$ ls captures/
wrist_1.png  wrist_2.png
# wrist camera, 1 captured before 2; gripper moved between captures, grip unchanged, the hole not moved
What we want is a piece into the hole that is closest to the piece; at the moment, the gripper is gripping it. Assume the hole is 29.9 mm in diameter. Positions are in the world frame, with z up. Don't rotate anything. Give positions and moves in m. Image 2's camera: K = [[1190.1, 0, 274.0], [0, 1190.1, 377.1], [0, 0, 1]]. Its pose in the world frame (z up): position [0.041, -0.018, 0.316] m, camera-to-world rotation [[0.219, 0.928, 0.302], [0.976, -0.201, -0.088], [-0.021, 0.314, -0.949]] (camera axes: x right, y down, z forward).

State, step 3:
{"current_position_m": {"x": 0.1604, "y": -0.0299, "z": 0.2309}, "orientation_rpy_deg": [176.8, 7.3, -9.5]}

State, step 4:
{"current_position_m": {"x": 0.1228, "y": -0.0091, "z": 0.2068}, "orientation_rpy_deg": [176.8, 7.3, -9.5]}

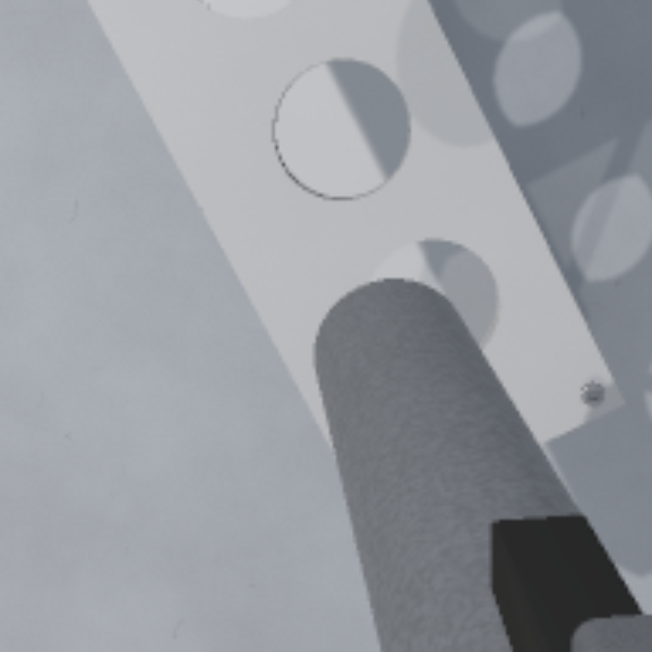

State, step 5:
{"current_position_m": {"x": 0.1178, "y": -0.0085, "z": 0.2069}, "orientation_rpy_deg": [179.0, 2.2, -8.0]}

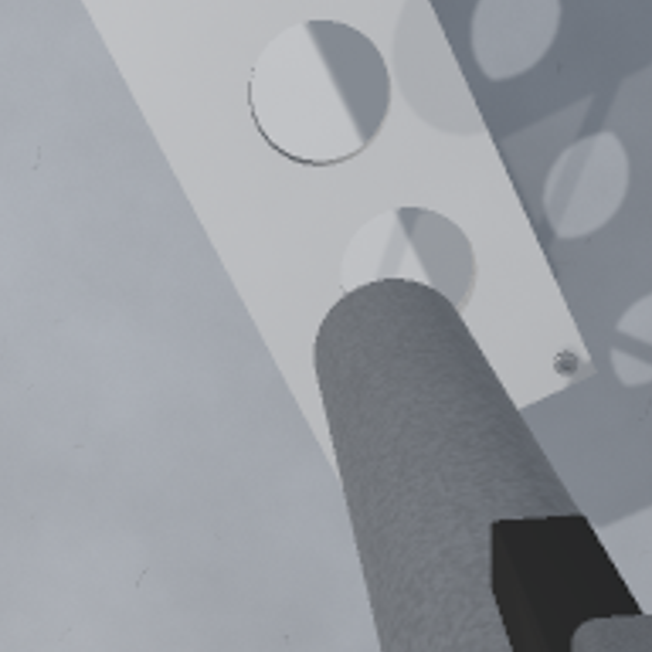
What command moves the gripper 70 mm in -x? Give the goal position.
{"x": 0.0478, "y": -0.0085, "z": 0.2069}
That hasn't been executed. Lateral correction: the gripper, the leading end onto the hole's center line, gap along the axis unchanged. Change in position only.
{"x": -0.0039, "y": 0.0077, "z": 0.0000}
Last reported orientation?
[179.0, 2.2, -8.0]
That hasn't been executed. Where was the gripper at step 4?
{"x": 0.1228, "y": -0.0091, "z": 0.2068}
